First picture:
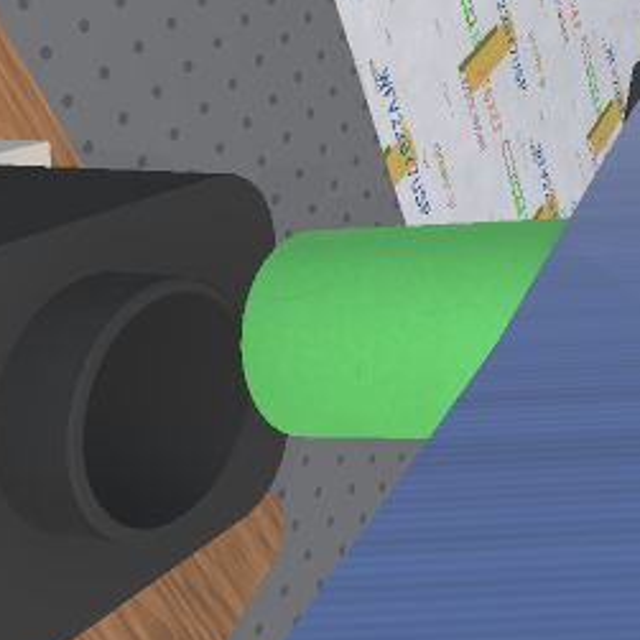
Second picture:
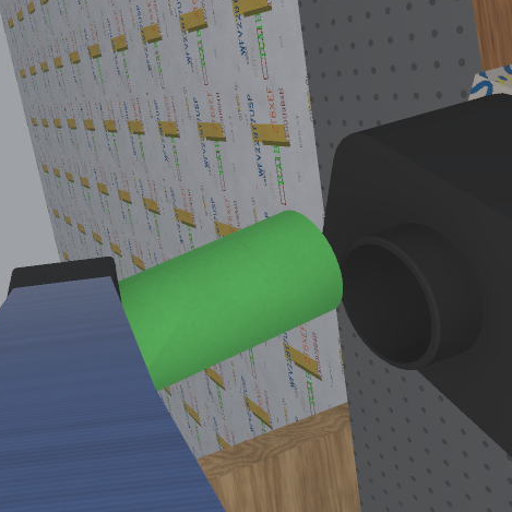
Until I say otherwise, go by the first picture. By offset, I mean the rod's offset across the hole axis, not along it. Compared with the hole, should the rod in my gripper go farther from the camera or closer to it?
It should go closer to the camera.
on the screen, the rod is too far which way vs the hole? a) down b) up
b
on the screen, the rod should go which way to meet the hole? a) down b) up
a
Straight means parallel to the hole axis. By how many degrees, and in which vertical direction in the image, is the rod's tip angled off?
4.4° down
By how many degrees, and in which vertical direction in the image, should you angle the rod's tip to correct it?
4.4° up
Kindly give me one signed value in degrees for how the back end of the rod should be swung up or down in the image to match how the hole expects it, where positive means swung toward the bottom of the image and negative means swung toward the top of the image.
+4.4°
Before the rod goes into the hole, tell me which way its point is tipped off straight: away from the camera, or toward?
Away
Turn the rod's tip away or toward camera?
toward
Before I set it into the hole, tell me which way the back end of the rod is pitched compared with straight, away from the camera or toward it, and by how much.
Toward the camera by 4.2°
